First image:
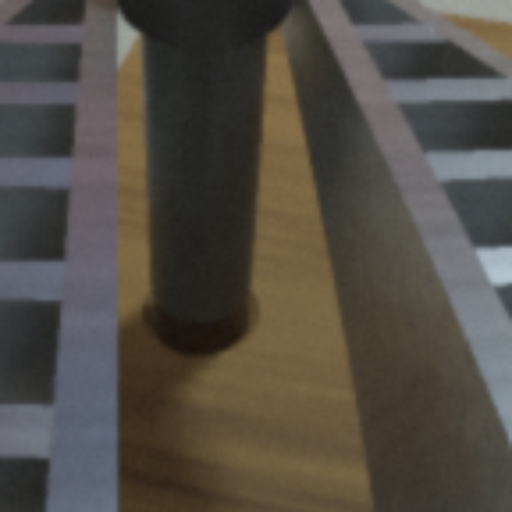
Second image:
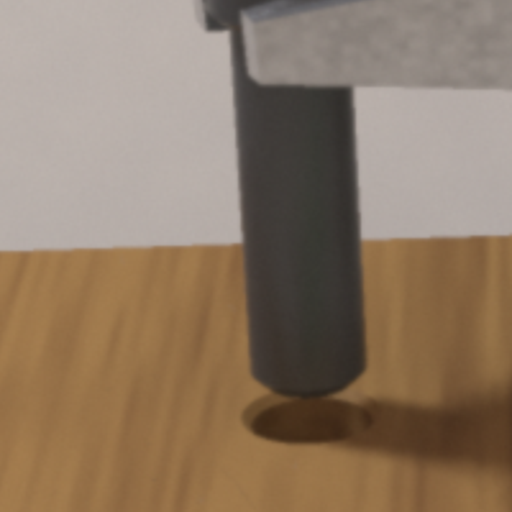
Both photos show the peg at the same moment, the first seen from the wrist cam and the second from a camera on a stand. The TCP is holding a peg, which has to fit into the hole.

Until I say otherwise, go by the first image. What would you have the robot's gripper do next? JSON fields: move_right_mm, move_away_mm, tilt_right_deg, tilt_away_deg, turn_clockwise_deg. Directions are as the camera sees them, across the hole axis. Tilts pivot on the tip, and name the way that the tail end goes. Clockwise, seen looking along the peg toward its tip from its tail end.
{"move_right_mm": 0.1, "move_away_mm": 0.0, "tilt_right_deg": 0, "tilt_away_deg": 0, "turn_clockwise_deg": 0}

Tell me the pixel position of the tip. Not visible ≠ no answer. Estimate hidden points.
[200, 290]

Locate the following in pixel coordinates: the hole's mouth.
[201, 310]

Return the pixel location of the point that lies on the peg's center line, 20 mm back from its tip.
[203, 122]

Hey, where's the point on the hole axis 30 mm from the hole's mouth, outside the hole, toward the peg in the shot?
[205, 46]

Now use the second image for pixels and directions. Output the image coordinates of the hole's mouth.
[311, 414]

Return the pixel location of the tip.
[309, 380]

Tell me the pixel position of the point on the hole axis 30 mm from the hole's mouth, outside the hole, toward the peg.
[289, 55]

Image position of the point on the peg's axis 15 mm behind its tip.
[299, 203]

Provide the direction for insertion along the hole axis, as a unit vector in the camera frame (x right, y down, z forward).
[0.06, 0.93, 0.36]

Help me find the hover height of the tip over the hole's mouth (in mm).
3

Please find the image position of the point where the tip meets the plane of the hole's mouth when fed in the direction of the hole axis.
[311, 414]

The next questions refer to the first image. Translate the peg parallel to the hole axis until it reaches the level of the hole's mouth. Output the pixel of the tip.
[200, 310]

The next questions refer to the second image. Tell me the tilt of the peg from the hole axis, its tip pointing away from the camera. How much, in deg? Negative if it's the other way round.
0
